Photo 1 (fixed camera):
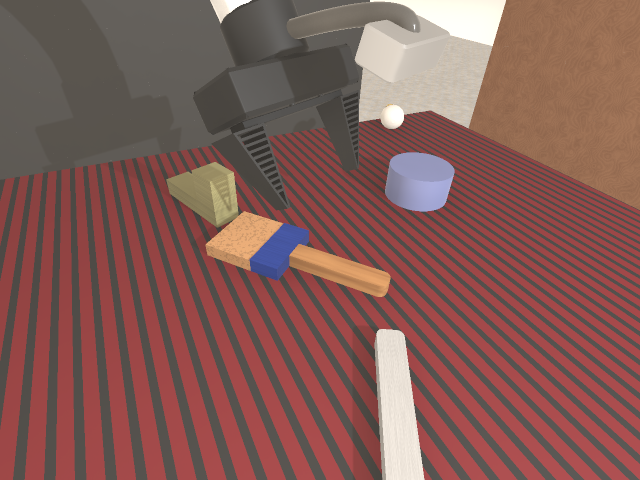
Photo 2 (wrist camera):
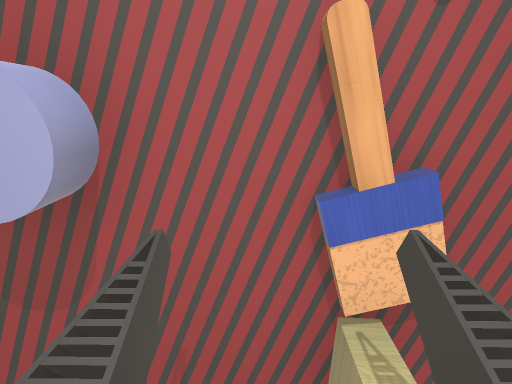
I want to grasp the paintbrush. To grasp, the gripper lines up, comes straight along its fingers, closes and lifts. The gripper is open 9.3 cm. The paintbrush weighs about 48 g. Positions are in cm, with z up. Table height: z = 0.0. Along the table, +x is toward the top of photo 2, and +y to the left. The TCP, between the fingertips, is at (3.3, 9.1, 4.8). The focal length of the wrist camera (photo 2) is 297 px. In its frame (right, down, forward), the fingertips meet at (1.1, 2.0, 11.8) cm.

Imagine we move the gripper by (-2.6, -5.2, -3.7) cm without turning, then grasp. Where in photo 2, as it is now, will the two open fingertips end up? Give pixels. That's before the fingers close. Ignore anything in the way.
(287, 255) and (461, 256)

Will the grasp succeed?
Yes.

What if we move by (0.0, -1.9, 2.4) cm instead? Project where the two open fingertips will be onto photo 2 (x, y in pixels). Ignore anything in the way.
(205, 273) and (498, 274)

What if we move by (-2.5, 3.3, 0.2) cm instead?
(91, 299) and (316, 300)

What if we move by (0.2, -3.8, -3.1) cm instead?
(262, 210) and (452, 210)

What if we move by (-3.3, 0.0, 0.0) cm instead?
(173, 313) and (391, 314)

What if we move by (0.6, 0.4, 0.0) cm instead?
(156, 226) and (395, 227)

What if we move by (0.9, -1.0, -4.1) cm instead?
(208, 191) and (387, 191)

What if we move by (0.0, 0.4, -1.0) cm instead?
(165, 231) and (382, 231)

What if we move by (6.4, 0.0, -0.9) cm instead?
(160, 71) and (414, 70)
